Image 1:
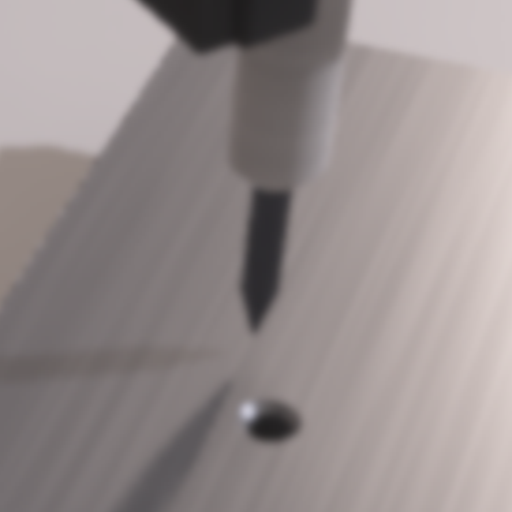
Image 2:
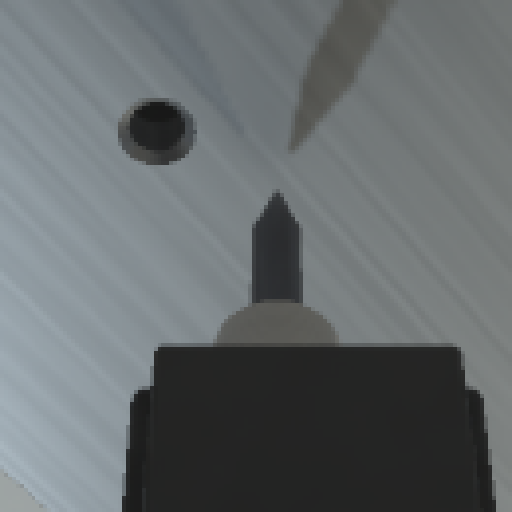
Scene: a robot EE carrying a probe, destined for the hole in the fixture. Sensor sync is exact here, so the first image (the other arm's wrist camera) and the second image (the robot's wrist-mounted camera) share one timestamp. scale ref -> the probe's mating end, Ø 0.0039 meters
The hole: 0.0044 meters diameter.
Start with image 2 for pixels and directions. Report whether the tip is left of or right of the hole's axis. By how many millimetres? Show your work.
Tip at [276, 194], hole at [156, 132]
Gap along the axis ≈ 2.3 mm
Pushed straight in, it lands at [275, 178]
Its miss has a component of 116.6 px right
Scale that way ≈ 12.63 px/mm
Offset = 116.6 / 12.63 = 9.2 mm
=> 9.2 mm right
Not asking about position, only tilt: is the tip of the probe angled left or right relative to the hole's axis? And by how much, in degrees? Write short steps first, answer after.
Tip at [276, 194]
10 mm back along its center line: [276, 264]
If it were straight, that would be at [282, 264]
The difference has a component of 5.3 px left
At about 13.21 px/mm, that's 5.3 / 13.21 = 0.4 mm
Its rear end leans asin(0.4 / 10) = 2° that way, so its tip points right
=> 2 degrees right
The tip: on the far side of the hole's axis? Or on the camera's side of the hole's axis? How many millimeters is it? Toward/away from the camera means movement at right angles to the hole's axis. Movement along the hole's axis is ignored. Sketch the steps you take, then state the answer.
Image 2: tip at [276, 194], hole at [156, 132]
Image 1: tip at [253, 333], hole at [269, 421]
Let g be the gap along the axis, d the offset away from image 2's camera, and s the offset to the right in image 2
s ≈ 9.2 mm
In image 2 it looks 4.8 mm out along the axis: 0.5 g + 0.86 d - 0.04 s = 4.8
In image 1 it looks 8.5 mm out along the axis: 0.74 g + 0.44 d + 0.51 s = 8.5
Solving: g = 2.4 mm, d = 4.6 mm
=> 4.6 mm to the far side
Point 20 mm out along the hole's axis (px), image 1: [288, 255]
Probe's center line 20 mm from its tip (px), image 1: [274, 170]
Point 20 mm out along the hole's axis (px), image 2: [157, 274]
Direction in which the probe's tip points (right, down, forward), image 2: [0.00, -0.64, 0.77]
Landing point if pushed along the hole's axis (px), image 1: [251, 351]
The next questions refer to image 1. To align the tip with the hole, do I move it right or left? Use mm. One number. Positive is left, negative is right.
-2.4
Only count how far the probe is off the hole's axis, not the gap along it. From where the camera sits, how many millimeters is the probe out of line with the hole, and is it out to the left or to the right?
2.4 mm, to the left
